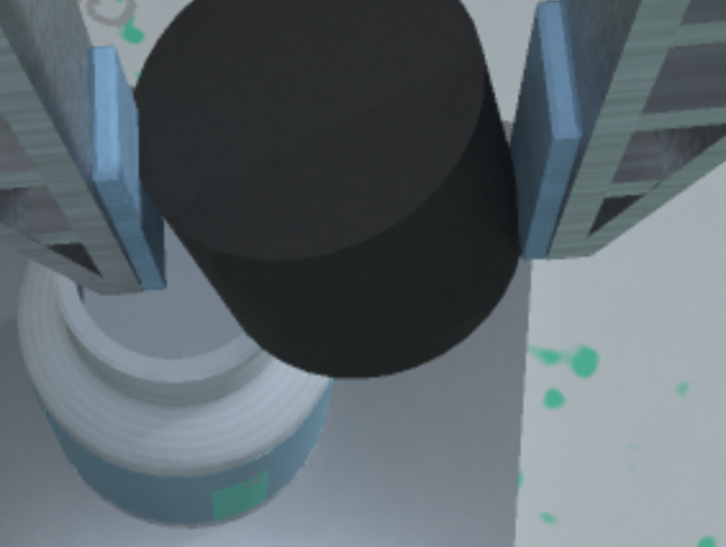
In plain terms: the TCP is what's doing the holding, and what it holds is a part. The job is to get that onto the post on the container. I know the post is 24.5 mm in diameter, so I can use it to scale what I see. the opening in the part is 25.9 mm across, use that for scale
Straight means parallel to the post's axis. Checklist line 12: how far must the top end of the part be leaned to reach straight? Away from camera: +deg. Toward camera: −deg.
-5.6°

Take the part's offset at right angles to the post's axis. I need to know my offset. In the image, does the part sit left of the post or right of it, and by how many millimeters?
Right of it, 18.6 mm

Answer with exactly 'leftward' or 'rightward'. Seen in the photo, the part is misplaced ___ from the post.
rightward

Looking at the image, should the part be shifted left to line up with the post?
Yes

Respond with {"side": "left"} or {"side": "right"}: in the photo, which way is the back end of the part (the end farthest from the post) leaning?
{"side": "left"}

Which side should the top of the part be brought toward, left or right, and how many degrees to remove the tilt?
Right, 16.7°

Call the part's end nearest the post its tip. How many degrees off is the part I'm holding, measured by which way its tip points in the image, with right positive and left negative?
16.7°
